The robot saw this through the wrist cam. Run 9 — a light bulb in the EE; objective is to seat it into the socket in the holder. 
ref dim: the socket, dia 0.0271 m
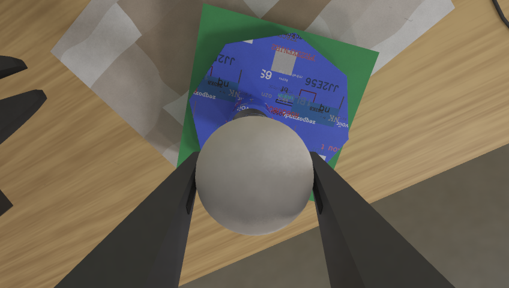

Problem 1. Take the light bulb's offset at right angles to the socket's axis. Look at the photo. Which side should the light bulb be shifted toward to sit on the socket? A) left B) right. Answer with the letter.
A
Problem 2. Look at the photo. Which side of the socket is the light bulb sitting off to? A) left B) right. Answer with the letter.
B
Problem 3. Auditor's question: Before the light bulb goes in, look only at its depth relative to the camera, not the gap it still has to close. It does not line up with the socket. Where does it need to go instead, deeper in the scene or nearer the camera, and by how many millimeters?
Deeper in the scene, 1.3 mm
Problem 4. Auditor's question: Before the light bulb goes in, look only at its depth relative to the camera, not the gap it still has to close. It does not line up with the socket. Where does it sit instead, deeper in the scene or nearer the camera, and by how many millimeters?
Nearer the camera, 1.3 mm
